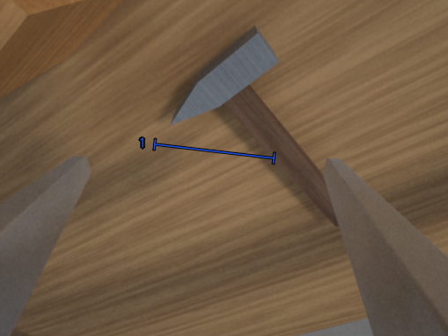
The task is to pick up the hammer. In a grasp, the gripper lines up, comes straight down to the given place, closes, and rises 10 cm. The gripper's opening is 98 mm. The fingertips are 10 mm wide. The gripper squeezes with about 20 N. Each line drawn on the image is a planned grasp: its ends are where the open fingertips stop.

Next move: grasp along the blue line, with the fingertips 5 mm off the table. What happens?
A finger hits the hammer on the way in.
